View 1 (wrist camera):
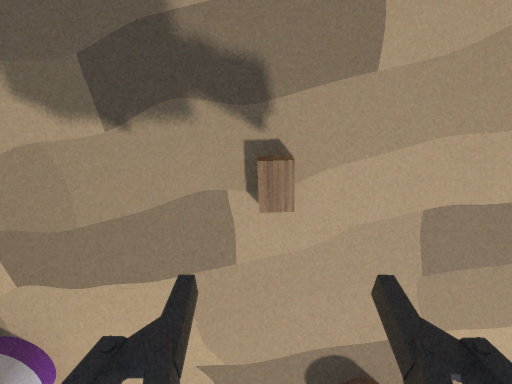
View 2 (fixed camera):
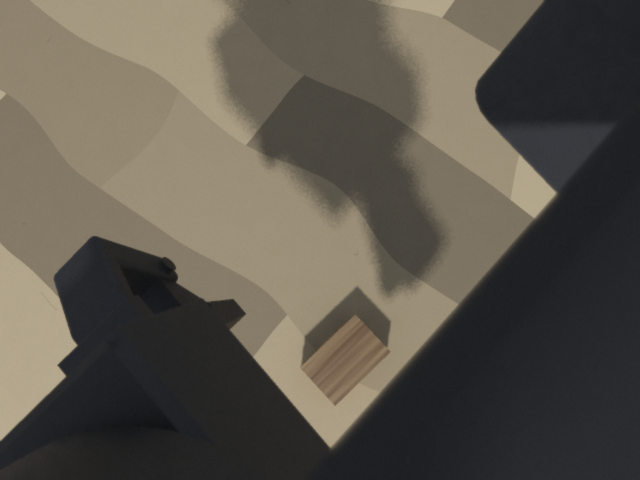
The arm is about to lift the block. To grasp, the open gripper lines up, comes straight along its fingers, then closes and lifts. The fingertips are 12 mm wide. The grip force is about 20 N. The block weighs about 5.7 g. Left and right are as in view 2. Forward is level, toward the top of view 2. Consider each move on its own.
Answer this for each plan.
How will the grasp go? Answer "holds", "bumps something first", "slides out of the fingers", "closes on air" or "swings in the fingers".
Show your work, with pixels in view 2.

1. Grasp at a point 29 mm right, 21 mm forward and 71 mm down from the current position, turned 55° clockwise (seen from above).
Open fingertips: (363, 419) and (399, 260)
Their height above the table: 9 mm
Way in: clear.
The fingers overlap it by 7 mm from their tips.
They meet a corner or a slope.
That's too steep for friction to hold.
Answer: slides out of the fingers

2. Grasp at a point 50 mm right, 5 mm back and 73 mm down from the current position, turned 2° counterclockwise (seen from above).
Open fingertips: (373, 340) and (490, 461)
Their height above the table: 7 mm
Way in: a finger hits the block at (360, 353).
Answer: bumps something first

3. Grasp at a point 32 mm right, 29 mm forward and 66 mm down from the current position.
Open fingertips: (334, 256) and (445, 380)
Their height above the table: 14 mm
Way in: clear.
Between the pads: nothing. They close 3 mm to the side of it.
Answer: closes on air

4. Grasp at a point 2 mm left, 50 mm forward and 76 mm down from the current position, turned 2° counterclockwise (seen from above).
Open fingertips: (255, 216) and (362, 328)
Their height above the table: 4 mm
Way in: a finger hits the block at (350, 343).
Answer: bumps something first

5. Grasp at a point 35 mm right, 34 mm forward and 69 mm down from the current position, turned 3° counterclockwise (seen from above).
Open fingertips: (338, 248) and (454, 364)
Their height above the table: 11 mm
Way in: clear.
Between the pads: nothing. They close 8 mm to the side of it.
Answer: closes on air

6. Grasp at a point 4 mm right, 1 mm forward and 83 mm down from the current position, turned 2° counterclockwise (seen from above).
Open fingertips: (269, 325) and (377, 440)
Their height above the table: -3 mm
Way in: a finger hits the table at (257, 335).
Answer: bumps something first
